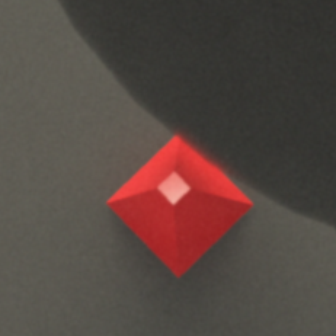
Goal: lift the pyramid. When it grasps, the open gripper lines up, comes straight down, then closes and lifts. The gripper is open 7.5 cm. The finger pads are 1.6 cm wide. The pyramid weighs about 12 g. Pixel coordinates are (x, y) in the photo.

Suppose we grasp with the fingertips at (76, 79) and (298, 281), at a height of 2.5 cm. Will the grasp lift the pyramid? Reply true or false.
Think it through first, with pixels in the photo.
Way in: clear.
The fingers overlap it by 1.3 cm from their tips.
Width at the pads: 1.3 cm
Once gripped, the pads press on it about 20° from head-on.
Weight: about 12 g
Center of mass: (178, 199), 0.2 cm horizontally from the middle of where it's gripped
The pads can hold that.
Answer: true
